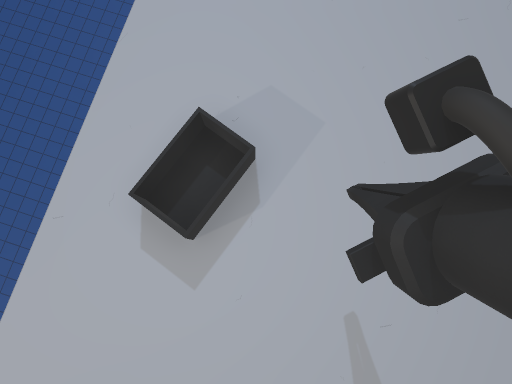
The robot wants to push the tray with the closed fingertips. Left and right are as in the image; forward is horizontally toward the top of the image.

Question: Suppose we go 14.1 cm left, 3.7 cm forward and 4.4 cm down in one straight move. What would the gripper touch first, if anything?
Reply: Nothing
